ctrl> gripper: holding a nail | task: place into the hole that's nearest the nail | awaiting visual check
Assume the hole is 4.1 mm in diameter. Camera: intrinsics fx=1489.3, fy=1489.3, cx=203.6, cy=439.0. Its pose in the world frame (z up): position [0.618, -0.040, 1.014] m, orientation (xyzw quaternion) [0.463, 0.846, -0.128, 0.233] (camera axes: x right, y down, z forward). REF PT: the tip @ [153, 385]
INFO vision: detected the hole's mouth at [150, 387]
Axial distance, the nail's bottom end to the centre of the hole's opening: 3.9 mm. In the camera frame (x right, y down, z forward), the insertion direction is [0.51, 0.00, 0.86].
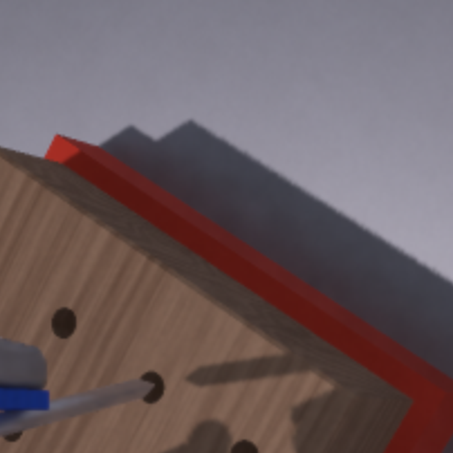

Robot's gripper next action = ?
Tilt the nail's tail end 9° toward the top of the picture and 2° further from the camera, pivoting on its tip. Move the nail 2.9 mm further from the camera. Then guide it straight in.
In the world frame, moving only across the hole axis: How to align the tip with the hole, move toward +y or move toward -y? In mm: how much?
-y, 2.4 mm
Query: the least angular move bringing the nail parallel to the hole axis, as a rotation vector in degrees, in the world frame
[6, -7, 0]
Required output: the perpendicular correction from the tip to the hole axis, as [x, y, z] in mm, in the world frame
[1.7, -2.4, 0.0]
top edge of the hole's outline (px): [151, 371]
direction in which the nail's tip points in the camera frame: [0.48, -0.16, 0.86]
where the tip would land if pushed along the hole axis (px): [170, 386]
